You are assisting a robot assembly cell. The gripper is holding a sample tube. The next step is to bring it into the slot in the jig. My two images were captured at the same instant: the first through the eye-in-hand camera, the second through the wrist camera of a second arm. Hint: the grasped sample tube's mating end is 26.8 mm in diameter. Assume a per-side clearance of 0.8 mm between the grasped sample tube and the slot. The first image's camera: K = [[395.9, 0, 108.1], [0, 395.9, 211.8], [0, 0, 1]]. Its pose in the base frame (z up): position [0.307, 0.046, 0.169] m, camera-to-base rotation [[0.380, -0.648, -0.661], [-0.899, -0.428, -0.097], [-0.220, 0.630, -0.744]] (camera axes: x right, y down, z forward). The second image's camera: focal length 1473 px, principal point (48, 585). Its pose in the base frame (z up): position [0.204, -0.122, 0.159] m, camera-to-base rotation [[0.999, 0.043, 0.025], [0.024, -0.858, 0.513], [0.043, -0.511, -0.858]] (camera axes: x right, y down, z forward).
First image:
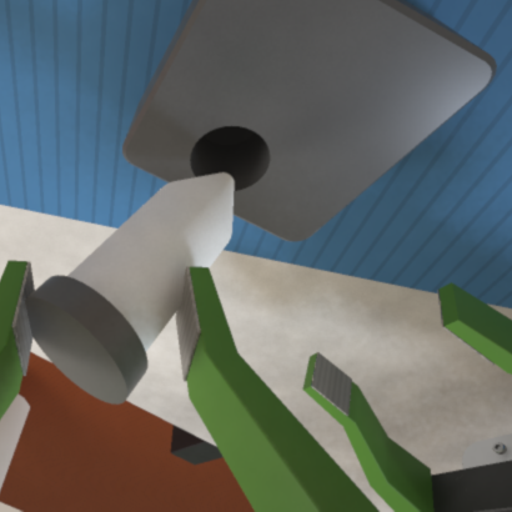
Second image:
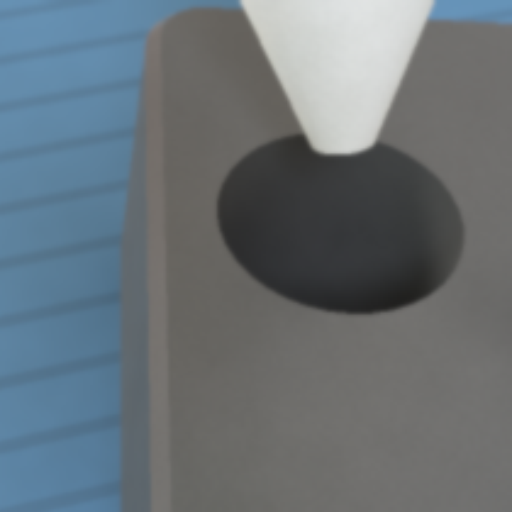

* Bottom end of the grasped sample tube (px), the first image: (225, 181)
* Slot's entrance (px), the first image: (229, 160)
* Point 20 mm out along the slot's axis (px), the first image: (229, 192)
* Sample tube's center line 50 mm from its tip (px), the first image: (146, 267)
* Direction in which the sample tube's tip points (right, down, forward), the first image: [0.61, -0.53, 0.59]
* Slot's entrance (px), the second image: (340, 219)
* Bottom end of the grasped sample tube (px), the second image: (343, 142)
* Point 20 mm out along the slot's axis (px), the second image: (382, 77)
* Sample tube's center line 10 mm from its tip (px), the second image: (341, 48)
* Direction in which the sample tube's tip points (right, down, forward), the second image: [0.14, 0.80, 0.59]
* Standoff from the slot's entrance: 11.0 mm
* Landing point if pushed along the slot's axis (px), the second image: (322, 216)
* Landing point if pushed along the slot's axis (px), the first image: (225, 164)
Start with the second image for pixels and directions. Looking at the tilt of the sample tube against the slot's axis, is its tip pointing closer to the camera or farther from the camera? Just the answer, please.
Closer
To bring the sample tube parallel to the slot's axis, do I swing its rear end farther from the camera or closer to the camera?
Closer
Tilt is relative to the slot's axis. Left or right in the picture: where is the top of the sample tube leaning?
Left
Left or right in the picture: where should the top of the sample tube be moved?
Right
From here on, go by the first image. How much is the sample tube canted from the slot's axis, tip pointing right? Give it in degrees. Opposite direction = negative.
25
